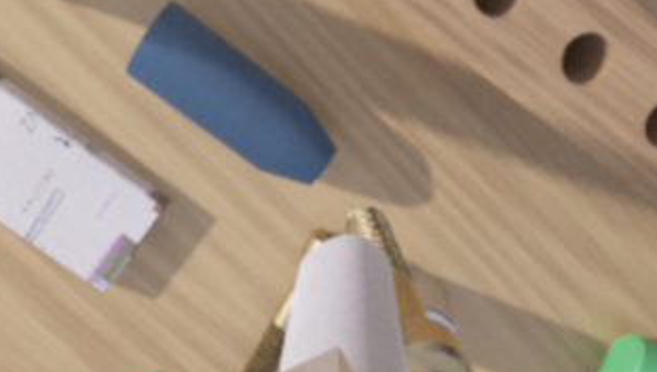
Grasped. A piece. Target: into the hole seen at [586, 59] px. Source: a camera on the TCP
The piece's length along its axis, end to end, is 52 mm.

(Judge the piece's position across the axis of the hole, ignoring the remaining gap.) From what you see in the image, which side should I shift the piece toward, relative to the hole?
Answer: The right
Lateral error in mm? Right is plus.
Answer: -39 mm
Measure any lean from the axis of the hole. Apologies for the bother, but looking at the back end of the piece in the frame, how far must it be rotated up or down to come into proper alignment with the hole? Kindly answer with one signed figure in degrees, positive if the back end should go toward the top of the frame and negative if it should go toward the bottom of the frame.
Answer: +4°
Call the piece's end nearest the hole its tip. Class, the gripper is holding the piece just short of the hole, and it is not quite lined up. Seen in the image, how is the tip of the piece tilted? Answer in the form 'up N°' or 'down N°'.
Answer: up 4°
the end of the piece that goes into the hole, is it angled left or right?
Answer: left
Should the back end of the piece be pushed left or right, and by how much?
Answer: Left, 7°
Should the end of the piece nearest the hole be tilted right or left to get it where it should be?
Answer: right
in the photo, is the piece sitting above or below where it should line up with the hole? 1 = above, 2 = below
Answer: 2
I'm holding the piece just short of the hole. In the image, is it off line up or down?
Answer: down
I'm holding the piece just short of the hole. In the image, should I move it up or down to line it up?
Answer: up
